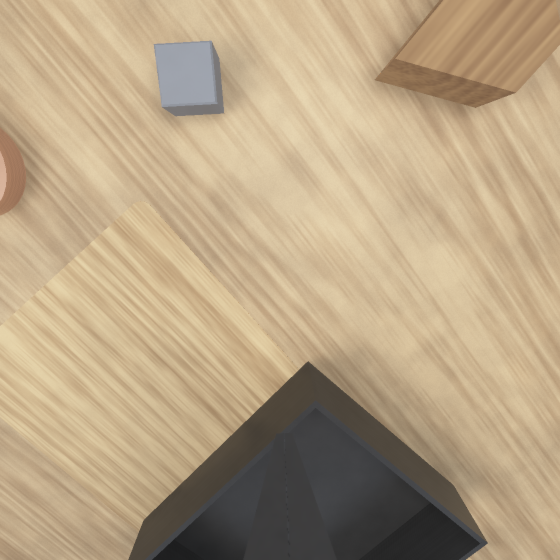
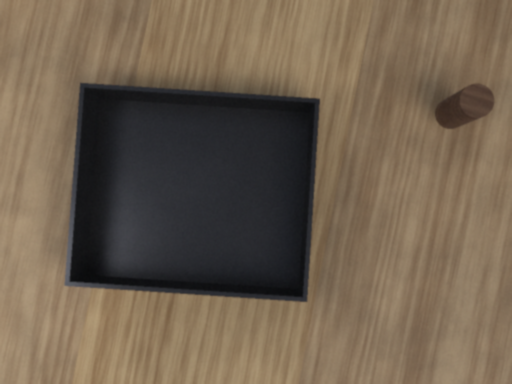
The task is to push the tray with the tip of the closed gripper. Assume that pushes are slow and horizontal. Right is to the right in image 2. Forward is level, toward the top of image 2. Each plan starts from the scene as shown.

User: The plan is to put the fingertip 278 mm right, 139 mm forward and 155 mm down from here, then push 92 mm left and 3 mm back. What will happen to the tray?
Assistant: It slides along with almost no turn.

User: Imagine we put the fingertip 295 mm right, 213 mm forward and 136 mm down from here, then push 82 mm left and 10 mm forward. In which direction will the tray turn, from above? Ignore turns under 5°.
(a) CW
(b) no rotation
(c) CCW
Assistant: c

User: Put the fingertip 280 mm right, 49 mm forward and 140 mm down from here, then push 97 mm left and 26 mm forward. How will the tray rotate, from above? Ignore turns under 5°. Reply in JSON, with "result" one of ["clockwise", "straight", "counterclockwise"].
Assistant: {"result": "clockwise"}

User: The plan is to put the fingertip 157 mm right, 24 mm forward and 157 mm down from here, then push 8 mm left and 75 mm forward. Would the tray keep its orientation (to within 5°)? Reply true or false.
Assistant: true

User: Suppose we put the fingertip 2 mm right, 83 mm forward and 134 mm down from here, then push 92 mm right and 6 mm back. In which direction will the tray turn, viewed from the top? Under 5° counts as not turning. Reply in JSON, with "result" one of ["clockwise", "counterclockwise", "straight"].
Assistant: {"result": "counterclockwise"}

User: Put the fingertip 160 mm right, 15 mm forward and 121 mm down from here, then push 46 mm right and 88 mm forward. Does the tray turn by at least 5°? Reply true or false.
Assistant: true

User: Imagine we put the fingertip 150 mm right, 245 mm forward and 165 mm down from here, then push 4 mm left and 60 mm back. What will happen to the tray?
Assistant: It slides along with almost no turn.
